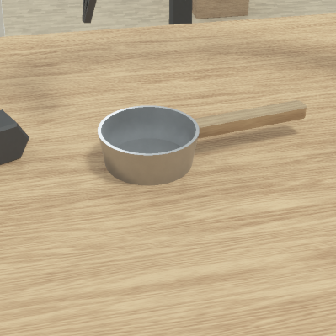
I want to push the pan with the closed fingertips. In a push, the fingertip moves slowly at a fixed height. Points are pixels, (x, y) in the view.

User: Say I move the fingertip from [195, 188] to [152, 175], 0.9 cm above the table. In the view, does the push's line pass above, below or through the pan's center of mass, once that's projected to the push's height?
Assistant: Below it

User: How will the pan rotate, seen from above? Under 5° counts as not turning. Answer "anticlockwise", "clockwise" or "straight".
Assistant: clockwise
